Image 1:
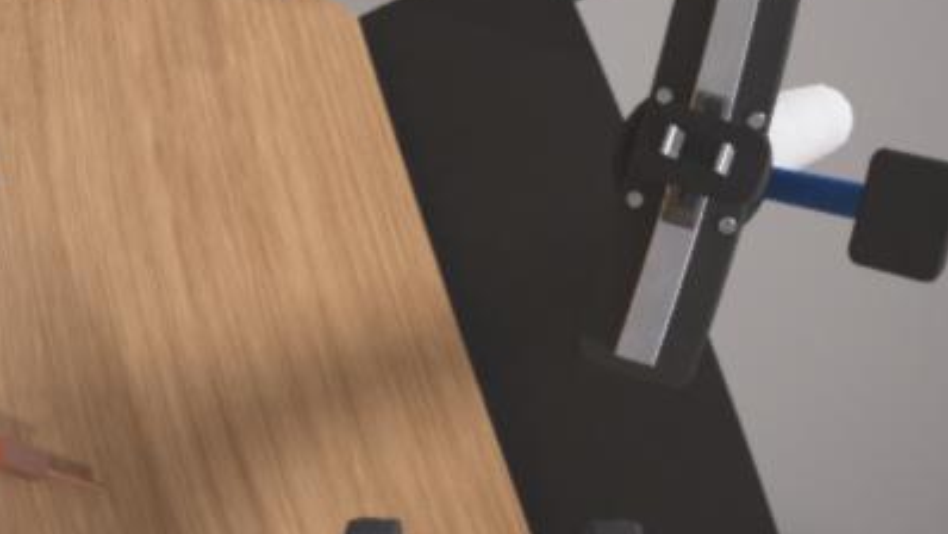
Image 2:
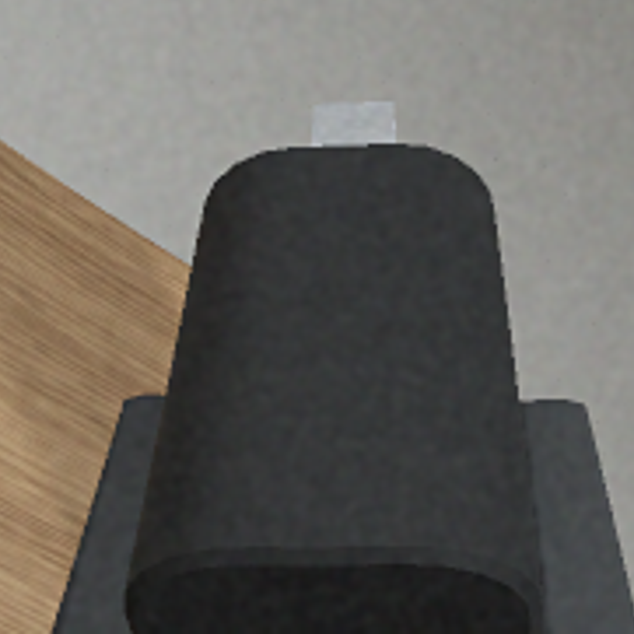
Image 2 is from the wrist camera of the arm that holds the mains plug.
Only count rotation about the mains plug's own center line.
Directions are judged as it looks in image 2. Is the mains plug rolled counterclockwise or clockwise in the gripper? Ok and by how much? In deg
3° counterclockwise

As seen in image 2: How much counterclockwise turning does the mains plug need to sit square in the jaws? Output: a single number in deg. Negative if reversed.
-3

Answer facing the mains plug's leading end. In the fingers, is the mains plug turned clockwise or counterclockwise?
clockwise
